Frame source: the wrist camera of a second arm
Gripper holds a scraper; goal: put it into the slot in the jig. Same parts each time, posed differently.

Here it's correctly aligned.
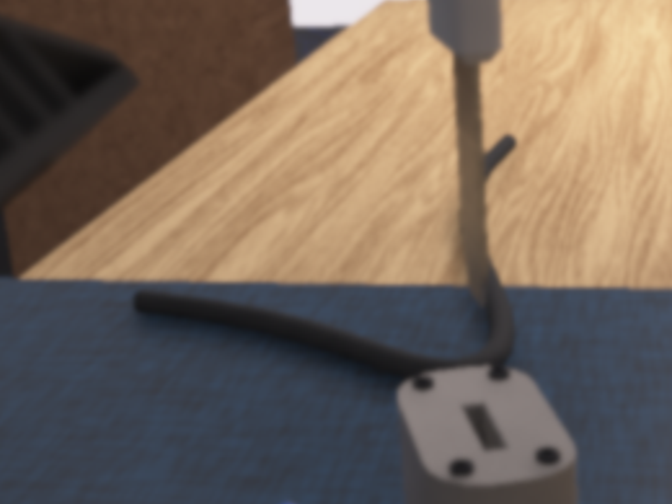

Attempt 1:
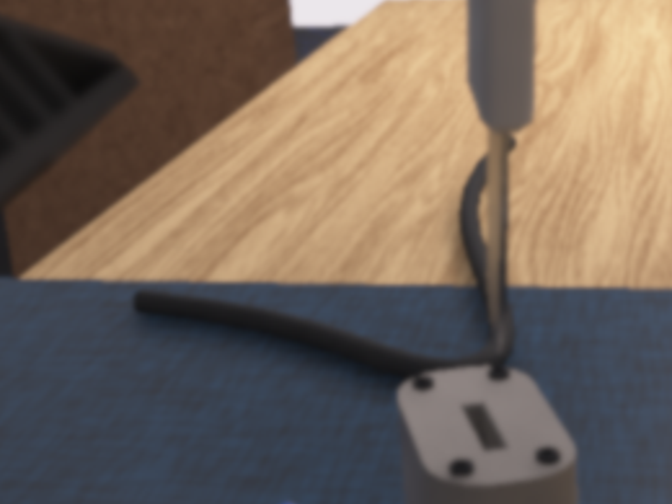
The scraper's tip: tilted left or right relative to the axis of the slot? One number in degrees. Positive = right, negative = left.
-3
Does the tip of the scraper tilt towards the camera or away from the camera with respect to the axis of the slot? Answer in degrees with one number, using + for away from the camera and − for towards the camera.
9
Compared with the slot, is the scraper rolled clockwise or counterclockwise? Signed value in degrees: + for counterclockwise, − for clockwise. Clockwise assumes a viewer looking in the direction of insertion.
-6
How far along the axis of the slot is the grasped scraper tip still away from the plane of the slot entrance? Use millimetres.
16.0 mm

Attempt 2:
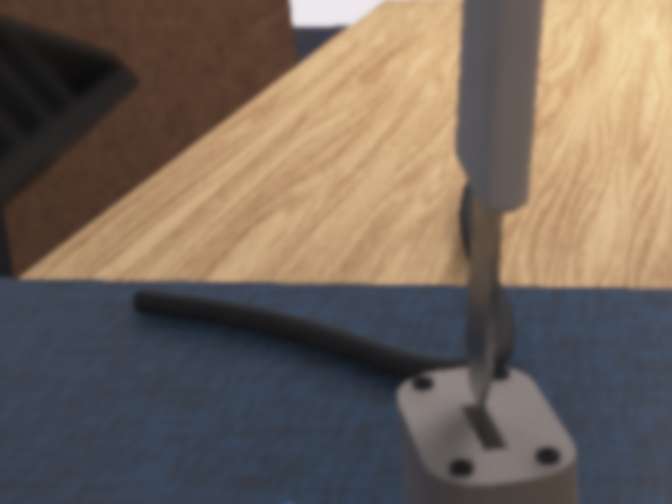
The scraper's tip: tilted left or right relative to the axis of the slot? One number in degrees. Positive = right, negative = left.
-5
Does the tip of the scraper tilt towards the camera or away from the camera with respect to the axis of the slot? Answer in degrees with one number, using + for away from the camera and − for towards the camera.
10
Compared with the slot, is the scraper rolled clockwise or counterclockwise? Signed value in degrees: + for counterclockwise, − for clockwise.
0
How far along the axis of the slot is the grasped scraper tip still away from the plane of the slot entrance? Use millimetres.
1.8 mm

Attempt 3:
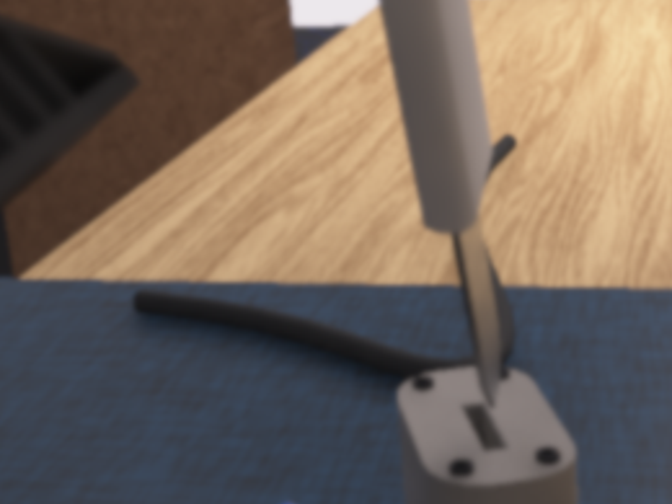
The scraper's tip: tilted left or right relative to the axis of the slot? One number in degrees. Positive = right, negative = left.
6
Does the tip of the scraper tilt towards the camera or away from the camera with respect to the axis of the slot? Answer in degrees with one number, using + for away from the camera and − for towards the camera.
19
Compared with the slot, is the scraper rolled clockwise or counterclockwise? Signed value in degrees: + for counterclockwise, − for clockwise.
-23
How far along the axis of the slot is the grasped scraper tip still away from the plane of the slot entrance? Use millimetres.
6.6 mm

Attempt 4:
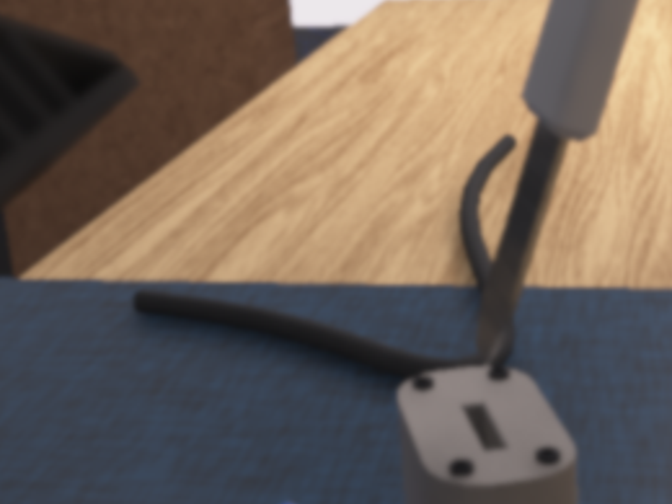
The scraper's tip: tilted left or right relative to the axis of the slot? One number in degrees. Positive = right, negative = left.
-19
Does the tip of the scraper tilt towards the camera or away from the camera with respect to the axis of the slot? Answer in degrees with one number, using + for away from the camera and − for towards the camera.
-4
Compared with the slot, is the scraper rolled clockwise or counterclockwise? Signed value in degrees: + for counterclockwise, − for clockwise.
0
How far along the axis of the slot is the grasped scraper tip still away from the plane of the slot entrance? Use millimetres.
11.6 mm

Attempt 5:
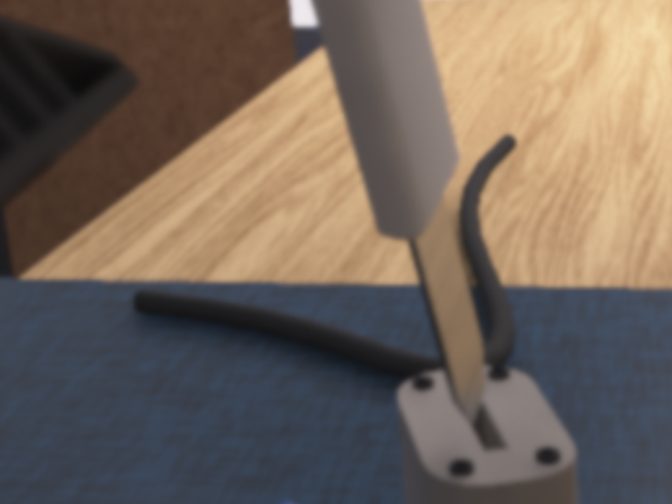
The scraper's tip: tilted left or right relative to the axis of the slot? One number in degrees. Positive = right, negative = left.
9
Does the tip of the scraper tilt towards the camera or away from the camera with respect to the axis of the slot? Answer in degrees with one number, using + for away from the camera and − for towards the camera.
15
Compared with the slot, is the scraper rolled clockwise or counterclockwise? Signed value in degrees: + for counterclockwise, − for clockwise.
-30
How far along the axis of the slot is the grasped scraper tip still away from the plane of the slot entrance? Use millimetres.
5.0 mm

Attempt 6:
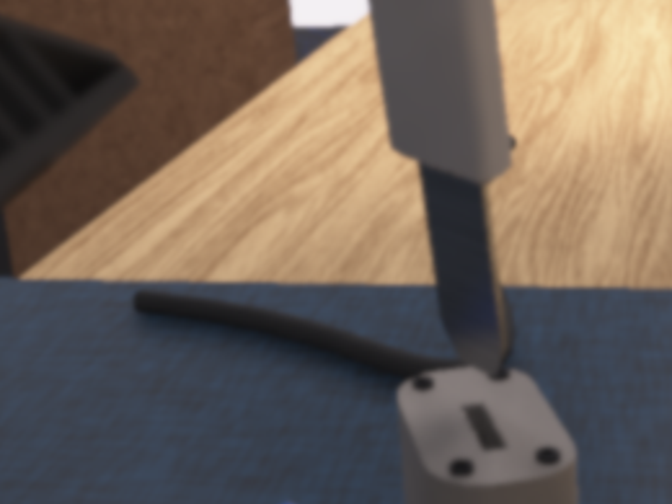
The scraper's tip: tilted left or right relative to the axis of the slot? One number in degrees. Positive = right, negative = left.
4
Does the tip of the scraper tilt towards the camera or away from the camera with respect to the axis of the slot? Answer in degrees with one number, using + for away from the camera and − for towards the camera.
13
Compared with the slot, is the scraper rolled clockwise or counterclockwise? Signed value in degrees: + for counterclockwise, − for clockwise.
35
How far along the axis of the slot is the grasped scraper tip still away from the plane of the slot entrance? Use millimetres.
5.9 mm

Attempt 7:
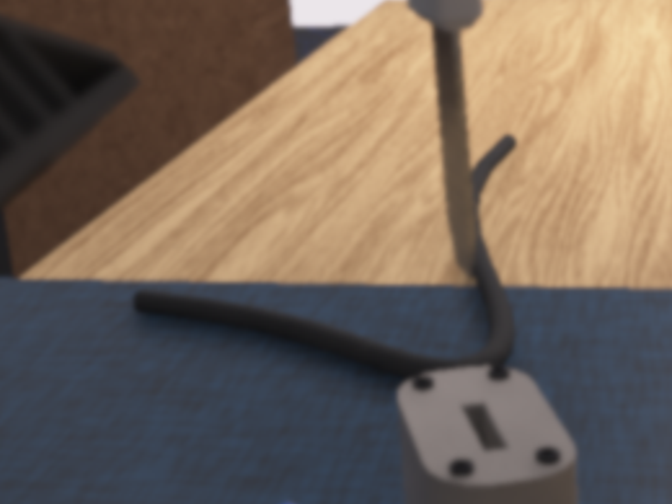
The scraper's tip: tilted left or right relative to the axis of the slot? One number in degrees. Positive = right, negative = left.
1
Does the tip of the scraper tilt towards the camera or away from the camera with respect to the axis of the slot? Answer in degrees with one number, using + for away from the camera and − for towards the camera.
-2
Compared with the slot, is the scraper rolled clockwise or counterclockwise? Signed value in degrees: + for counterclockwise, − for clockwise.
2
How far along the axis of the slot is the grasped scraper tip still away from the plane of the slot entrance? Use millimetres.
27.9 mm
